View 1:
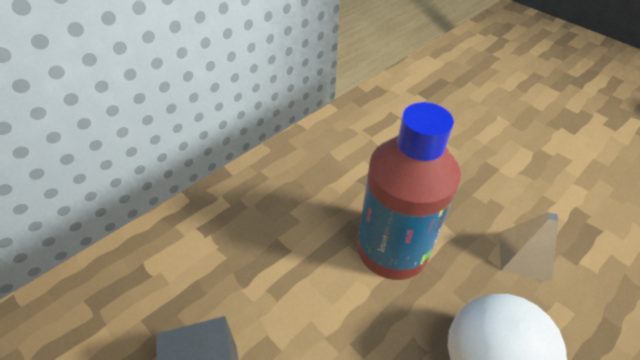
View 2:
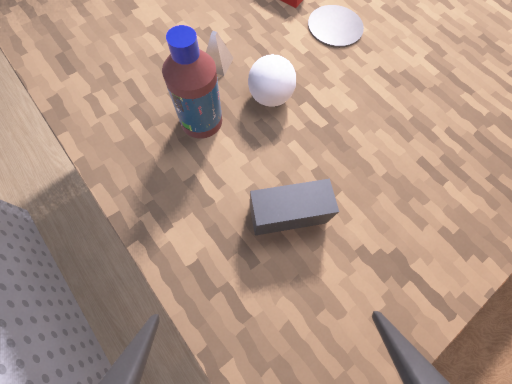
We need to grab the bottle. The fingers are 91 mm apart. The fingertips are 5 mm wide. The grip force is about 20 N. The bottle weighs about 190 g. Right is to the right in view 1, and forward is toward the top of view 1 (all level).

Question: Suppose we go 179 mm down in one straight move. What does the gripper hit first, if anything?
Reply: Nothing
